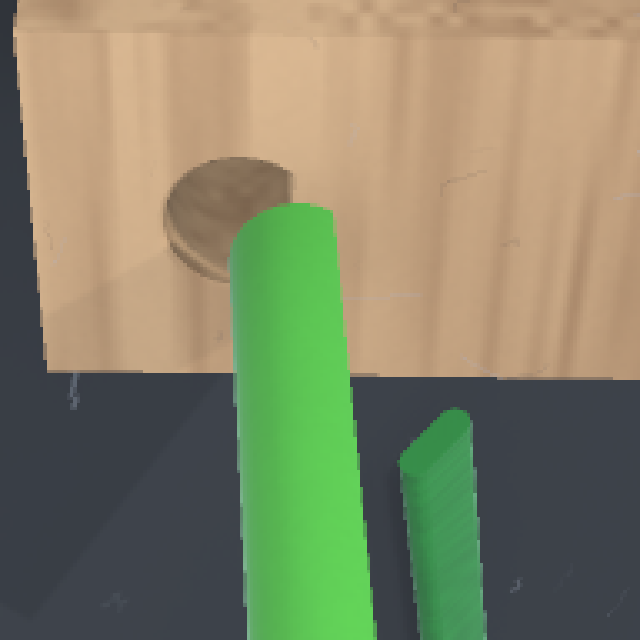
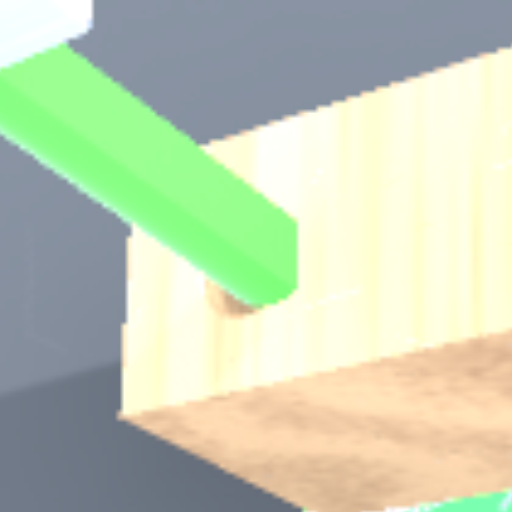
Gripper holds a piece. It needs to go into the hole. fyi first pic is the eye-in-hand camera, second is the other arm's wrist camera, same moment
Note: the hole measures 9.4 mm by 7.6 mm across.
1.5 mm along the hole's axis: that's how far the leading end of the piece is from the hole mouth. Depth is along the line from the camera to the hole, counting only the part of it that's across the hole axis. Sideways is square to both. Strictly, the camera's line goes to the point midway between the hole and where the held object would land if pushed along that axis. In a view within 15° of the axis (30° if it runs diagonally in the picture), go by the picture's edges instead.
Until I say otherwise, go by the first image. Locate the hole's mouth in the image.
[240, 226]

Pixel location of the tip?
[295, 260]

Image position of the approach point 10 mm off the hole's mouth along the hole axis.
[237, 337]

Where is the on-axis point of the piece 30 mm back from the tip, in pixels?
[324, 615]

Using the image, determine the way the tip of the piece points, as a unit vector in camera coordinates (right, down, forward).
[-0.04, -0.80, 0.60]

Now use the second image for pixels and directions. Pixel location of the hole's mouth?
[247, 263]

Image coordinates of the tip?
[271, 262]

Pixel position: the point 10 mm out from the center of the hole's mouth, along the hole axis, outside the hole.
[175, 221]

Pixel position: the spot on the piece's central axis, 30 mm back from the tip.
[55, 105]

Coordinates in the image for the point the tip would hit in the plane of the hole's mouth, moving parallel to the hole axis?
[282, 268]

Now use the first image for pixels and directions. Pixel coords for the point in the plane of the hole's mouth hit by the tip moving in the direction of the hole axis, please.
[296, 245]

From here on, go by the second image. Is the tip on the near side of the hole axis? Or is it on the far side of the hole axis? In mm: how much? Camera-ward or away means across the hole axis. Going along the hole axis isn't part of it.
near side, 3.5 mm

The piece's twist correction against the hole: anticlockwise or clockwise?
The twist correction is clockwise.

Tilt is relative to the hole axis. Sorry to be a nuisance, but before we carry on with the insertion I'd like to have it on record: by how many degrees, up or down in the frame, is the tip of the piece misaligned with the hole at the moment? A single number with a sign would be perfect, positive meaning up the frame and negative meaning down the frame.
-3°

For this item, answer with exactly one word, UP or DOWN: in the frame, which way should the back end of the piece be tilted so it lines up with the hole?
DOWN
